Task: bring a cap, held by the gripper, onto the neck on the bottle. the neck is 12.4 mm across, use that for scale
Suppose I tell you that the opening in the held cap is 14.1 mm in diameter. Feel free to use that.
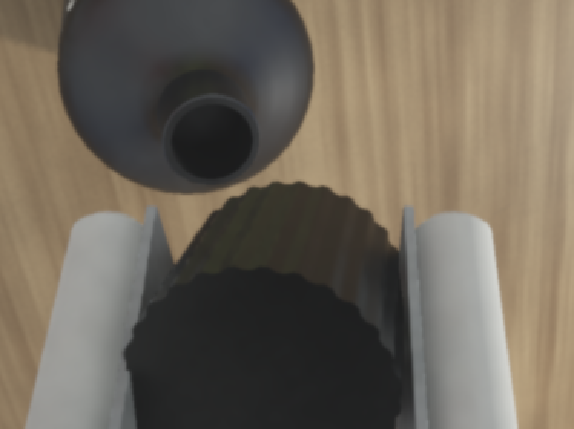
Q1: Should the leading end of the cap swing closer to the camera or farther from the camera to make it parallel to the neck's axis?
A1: Closer
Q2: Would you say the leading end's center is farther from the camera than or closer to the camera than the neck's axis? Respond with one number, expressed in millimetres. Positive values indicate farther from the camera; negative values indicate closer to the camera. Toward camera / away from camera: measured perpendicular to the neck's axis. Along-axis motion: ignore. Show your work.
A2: Leading end at (295, 284), neck at (212, 142)
Gap along the axis ≈ 40.1 mm
Pushed straight on, it lands at (225, 111)
Its miss has a component of 24.5 px closer to the camera
Scale that way ≈ 7.5 px/mm
Offset = 24.5 / 7.5 = 3.3 mm
=> -3.3
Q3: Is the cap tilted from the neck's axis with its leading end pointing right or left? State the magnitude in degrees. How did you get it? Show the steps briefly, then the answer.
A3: Leading end at (295, 284)
10 mm back along its center line: (274, 347)
If it were straight, that would be at (325, 359)
The difference has a component of 43.2 px left
At about 14.26 px/mm, that's 43.2 / 14.26 = 3.0 mm
Its back end leans asin(3.0 / 10) = 17° that way, so its leading end points right
=> 17° right
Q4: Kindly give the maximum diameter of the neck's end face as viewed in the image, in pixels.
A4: 100
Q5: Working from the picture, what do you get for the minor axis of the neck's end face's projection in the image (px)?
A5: 91
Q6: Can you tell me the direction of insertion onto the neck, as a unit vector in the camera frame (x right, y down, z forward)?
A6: [-0.26, -0.47, 0.84]
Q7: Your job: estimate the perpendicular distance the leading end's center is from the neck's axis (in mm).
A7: 4.3
